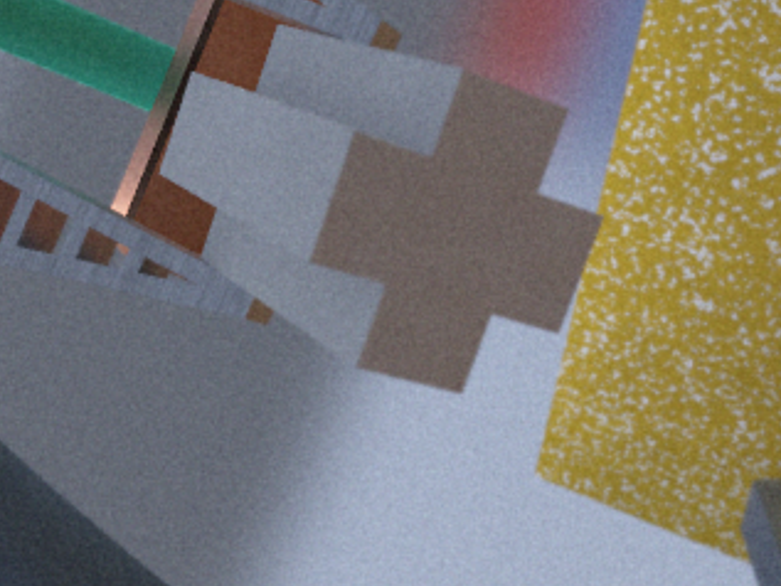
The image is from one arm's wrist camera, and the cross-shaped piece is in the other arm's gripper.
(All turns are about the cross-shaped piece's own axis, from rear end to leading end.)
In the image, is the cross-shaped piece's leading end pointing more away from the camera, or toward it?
toward

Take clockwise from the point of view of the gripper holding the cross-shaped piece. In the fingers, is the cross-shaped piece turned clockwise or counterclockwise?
clockwise

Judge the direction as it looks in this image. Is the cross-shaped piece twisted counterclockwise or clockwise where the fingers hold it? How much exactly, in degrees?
6° counterclockwise

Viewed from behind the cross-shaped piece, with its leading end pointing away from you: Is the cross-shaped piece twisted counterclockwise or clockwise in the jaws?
clockwise

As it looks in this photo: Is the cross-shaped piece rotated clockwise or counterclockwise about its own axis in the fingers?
counterclockwise
